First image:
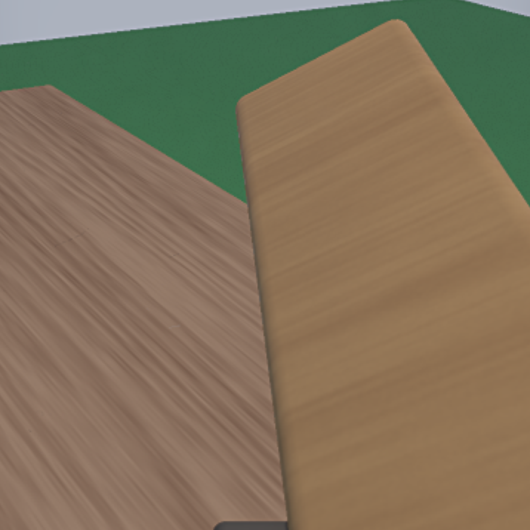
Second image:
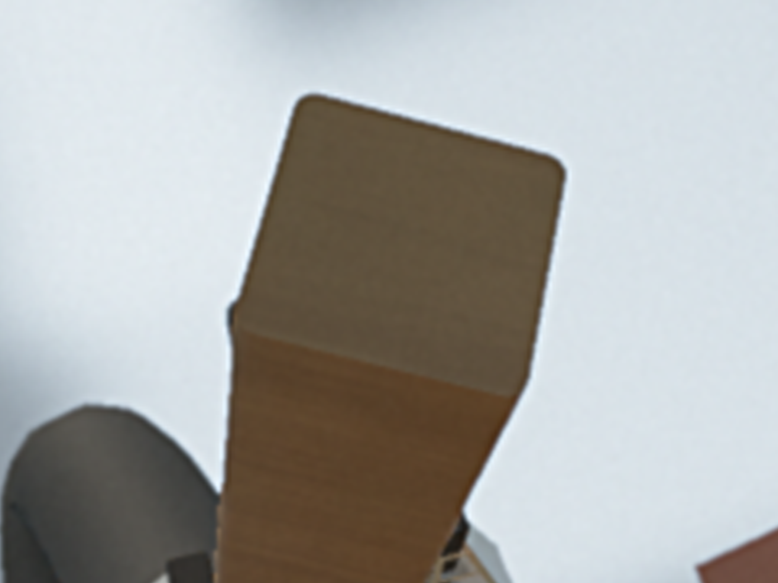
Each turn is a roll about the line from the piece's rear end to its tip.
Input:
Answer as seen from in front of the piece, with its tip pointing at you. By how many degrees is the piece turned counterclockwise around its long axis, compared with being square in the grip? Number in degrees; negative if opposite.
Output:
-28.1
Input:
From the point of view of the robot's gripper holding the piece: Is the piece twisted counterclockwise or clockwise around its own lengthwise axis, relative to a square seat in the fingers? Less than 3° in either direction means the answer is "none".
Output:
Counterclockwise
